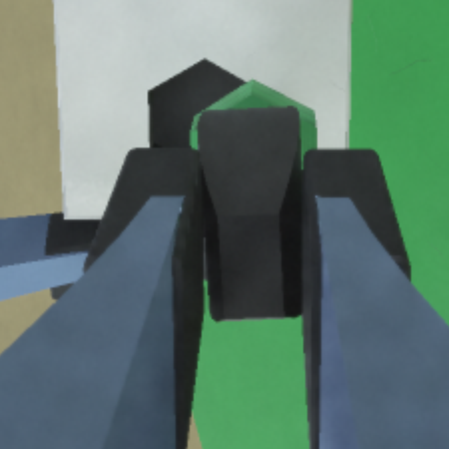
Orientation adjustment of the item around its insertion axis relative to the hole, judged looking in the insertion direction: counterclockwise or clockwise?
clockwise
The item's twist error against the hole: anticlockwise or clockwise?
The twist error is anticlockwise.
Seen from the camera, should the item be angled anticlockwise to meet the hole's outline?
No
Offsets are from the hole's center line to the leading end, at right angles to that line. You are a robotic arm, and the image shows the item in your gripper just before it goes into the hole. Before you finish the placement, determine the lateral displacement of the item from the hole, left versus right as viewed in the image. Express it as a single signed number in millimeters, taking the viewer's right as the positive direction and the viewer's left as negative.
+7.5 mm
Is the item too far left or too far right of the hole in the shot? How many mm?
Right, 7.5 mm
